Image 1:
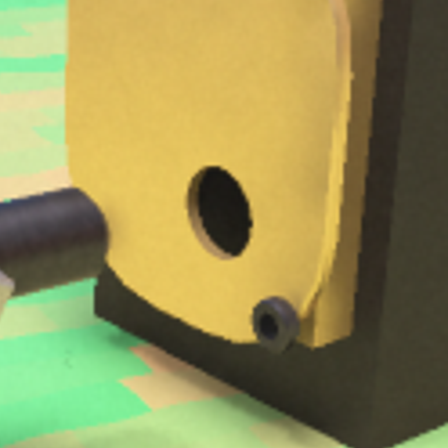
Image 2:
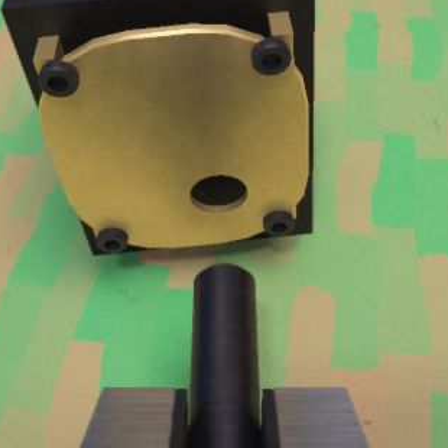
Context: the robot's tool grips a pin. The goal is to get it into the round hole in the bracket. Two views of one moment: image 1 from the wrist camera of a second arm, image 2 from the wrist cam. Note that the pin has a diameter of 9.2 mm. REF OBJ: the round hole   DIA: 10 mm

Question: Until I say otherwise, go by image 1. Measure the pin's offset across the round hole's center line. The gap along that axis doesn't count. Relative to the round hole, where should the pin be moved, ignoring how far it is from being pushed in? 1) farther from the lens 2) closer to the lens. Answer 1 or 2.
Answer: 1
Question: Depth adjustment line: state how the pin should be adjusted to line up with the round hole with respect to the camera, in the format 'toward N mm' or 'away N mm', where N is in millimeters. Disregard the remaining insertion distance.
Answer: away 1.1 mm
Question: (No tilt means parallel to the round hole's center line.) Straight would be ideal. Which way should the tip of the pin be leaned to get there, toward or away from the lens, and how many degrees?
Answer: Away from the lens, 3°
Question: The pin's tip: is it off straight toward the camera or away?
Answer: Toward, by 3°.
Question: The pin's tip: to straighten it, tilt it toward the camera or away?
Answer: Away, by 3°.
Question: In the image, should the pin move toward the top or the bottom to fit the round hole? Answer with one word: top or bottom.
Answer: bottom
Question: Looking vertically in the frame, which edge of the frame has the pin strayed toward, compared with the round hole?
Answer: The top edge
